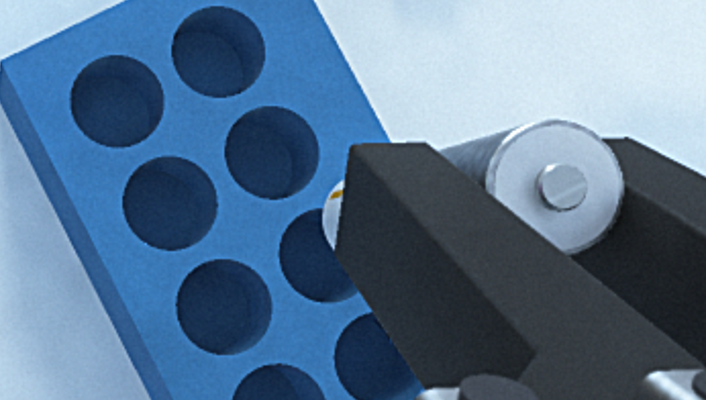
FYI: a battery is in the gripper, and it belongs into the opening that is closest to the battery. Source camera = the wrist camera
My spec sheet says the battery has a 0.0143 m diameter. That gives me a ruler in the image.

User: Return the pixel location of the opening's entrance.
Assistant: (326, 255)
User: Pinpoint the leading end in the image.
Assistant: (368, 219)
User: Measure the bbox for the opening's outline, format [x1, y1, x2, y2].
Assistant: [279, 207, 374, 303]
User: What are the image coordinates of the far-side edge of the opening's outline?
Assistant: (372, 242)
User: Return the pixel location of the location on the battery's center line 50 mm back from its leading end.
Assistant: (556, 187)
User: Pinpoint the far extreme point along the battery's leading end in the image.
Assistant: (413, 206)
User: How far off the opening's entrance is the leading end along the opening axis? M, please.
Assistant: 0.0178 m
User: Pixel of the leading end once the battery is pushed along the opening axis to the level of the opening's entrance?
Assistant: (326, 232)
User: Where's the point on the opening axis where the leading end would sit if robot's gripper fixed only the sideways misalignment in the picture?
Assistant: (369, 244)
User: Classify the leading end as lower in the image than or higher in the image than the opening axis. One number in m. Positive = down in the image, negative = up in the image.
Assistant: -0.0036
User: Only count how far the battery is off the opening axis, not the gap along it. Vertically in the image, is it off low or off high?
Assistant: High
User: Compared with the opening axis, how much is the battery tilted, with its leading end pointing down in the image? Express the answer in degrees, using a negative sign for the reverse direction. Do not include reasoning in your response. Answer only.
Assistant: -3
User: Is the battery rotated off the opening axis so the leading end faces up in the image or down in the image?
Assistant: up
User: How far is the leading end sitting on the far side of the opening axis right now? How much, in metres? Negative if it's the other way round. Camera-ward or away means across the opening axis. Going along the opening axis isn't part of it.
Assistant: +0.0011
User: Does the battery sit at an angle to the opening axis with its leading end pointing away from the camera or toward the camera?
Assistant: away
